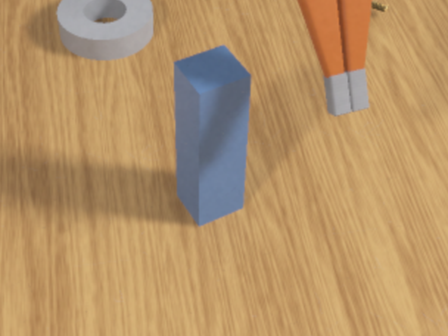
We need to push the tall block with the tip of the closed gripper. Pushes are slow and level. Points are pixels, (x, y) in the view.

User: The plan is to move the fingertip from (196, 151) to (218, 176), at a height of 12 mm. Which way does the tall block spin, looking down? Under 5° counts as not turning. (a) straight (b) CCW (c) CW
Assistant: c
